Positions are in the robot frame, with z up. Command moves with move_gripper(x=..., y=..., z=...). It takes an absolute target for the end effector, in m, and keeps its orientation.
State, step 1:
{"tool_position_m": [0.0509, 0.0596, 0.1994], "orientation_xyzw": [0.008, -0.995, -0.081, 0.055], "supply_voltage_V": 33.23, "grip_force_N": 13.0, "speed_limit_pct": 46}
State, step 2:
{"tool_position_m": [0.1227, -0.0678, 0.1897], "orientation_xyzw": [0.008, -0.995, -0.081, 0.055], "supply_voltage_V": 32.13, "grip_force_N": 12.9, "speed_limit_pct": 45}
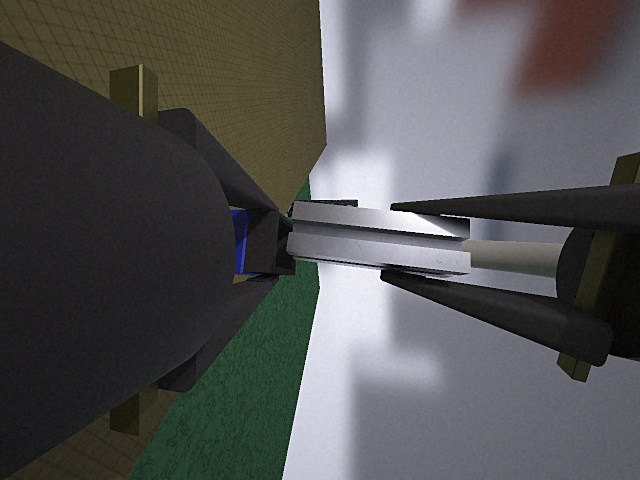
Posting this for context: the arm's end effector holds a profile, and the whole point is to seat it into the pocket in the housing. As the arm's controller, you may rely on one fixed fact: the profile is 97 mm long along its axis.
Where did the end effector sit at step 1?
[0.0509, 0.0596, 0.1994]
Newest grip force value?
12.9 N
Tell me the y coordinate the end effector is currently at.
-0.0678 m
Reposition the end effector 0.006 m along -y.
move_gripper(x=0.1227, y=-0.0738, z=0.1897)
